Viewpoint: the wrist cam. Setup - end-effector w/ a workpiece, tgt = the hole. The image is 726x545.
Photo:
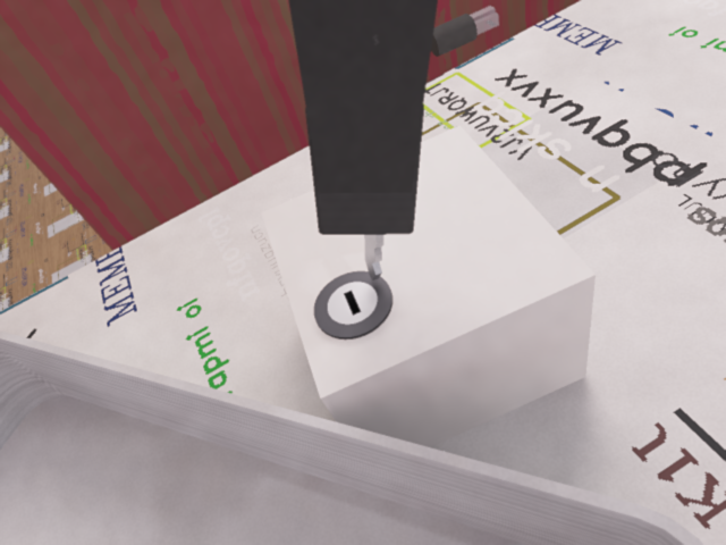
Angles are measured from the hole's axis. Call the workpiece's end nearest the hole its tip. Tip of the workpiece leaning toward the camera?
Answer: No
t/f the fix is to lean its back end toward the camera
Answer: false
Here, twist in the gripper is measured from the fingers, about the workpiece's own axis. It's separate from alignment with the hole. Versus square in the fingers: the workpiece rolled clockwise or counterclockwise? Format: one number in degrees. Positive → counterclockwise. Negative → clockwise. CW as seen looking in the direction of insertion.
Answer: 22
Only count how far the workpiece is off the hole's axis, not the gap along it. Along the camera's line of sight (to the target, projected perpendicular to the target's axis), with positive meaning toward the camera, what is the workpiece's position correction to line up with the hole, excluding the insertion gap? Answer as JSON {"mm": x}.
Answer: {"mm": 3.8}
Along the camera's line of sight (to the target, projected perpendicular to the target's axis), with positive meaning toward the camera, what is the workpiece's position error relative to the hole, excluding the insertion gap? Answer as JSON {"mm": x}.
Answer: {"mm": -3.8}
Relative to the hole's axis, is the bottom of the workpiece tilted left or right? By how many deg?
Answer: left, 13°
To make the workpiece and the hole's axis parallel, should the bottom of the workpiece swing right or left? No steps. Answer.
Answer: right
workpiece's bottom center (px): [373, 276]
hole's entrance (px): [352, 302]
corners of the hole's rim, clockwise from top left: [343, 293], [351, 289], [361, 312], [352, 315]
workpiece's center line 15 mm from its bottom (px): [373, 239]
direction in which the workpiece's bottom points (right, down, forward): [0.02, 0.63, 0.77]
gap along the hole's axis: 2.0 mm
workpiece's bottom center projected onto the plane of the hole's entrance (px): [375, 281]
